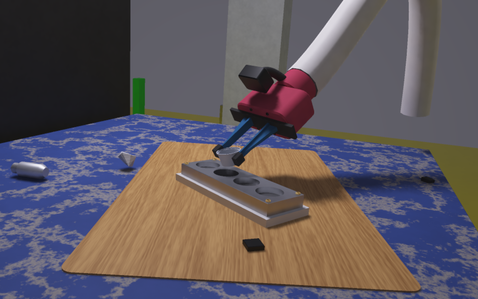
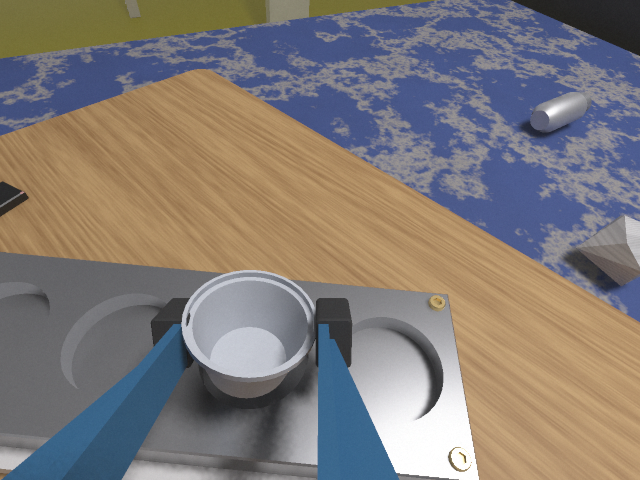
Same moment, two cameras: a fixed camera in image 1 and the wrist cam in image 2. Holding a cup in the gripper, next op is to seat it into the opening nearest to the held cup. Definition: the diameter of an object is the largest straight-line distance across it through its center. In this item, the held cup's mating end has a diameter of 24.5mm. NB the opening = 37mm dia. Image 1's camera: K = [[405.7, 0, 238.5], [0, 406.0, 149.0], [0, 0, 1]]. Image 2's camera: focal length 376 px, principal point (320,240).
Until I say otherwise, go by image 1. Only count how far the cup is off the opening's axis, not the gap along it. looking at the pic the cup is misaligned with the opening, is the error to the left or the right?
to the right

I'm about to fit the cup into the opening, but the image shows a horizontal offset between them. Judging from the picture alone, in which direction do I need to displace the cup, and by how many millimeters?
Left, 6 mm.

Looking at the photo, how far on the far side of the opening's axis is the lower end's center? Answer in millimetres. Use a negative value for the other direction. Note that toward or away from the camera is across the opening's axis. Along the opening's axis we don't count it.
5

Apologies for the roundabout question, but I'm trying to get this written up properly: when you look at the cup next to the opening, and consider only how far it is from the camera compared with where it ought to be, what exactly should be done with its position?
Move it closer to the camera

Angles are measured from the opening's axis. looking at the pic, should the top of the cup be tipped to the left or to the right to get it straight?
right

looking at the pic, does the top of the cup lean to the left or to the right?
left
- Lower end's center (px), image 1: (230,163)
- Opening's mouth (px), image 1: (226,172)
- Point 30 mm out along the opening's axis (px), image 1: (227,152)
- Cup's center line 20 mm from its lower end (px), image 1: (228,150)
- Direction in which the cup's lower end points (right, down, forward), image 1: [0.14, 0.95, 0.27]
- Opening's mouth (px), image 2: (254,352)
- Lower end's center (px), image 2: (248,359)
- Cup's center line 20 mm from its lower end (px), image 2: (252,317)
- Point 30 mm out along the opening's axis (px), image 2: (245,306)
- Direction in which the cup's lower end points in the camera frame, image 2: [-0.16, 0.77, 0.62]
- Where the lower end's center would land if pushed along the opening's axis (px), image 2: (252,374)
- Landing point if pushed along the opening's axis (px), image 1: (229,171)

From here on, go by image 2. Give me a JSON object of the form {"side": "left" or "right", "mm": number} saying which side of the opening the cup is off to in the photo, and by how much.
{"side": "left", "mm": 2}

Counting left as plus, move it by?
-2 mm
